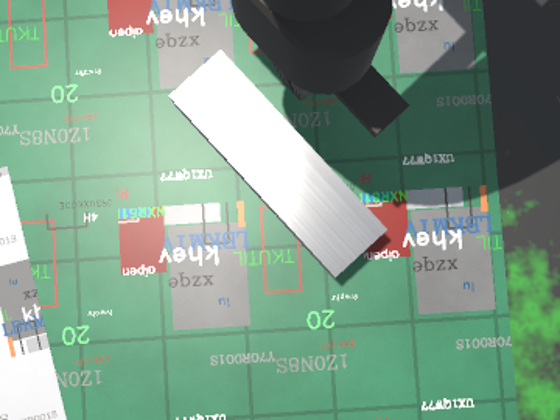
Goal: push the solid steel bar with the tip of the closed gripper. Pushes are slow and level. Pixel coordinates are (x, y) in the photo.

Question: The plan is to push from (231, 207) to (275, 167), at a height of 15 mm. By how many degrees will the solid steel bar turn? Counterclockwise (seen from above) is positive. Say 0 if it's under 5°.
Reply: 0
